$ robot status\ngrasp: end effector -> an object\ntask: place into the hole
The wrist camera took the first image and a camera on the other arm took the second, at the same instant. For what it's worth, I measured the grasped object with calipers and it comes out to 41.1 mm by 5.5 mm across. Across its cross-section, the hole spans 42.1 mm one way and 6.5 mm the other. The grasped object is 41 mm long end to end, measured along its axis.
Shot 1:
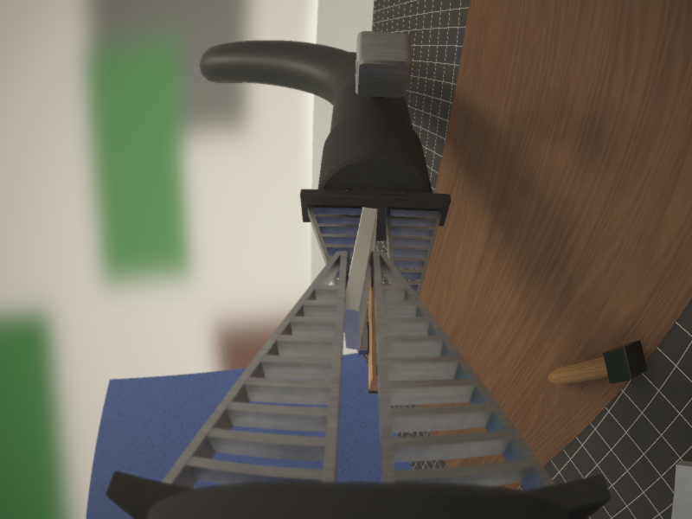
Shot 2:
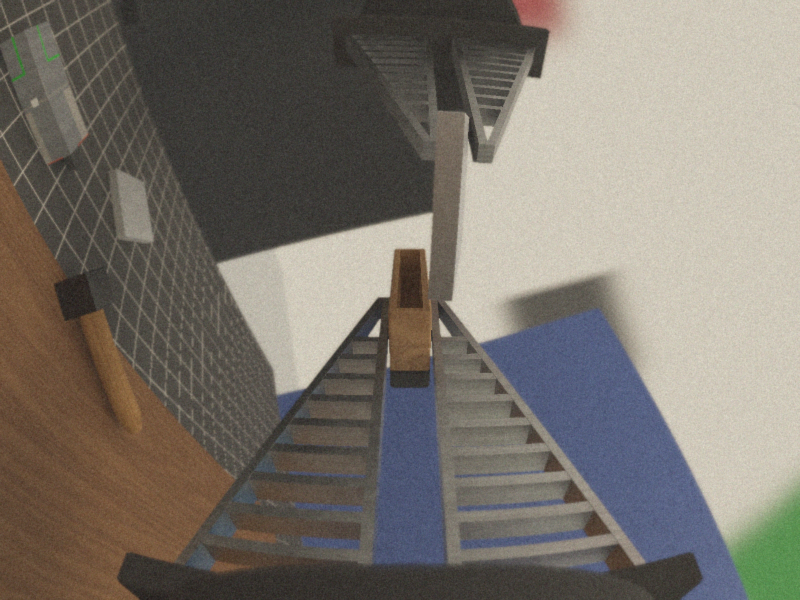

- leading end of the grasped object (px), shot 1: [360, 304]
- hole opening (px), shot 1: [383, 329]
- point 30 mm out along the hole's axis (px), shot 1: [390, 296]
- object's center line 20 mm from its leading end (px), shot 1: [361, 283]
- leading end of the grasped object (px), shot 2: [447, 271]
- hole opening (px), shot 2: [409, 274]
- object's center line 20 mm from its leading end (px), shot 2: [452, 196]
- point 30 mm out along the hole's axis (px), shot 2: [409, 171]
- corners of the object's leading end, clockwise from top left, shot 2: [443, 248], [461, 250], [452, 302], [427, 299]
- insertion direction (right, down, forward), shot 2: [0.00, 0.89, 0.45]
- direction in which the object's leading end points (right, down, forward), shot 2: [-0.04, 0.92, 0.40]
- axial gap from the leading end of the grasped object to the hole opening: 0.5 cm
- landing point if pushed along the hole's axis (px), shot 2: [446, 288]
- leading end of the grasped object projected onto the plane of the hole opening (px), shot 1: [360, 309]
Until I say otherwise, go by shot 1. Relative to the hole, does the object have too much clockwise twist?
Yes.
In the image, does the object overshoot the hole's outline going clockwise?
Yes.
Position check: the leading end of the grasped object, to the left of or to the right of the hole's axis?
left
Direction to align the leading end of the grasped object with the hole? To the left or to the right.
right
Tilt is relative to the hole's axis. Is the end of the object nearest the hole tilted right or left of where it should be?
right
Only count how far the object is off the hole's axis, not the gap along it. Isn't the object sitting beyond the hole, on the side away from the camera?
Yes
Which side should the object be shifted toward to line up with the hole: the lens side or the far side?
the lens side
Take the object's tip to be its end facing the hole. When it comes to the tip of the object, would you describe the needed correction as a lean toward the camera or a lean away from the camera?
Toward
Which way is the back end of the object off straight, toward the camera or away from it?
Toward the camera, by 3.3°.
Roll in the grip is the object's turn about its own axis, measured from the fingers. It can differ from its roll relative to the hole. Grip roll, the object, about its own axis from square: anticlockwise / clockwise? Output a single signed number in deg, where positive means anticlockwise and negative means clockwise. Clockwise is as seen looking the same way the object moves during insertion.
-9.2
